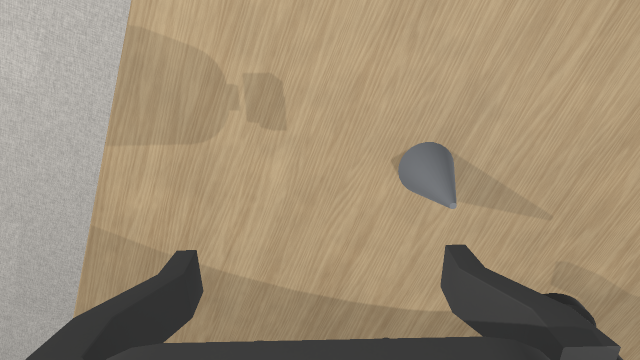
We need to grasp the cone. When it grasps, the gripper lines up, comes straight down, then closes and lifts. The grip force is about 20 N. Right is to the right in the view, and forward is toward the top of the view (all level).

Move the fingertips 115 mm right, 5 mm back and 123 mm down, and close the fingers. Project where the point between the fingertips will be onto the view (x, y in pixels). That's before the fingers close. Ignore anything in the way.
[472, 175]

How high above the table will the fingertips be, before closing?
57 mm

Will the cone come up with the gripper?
No.
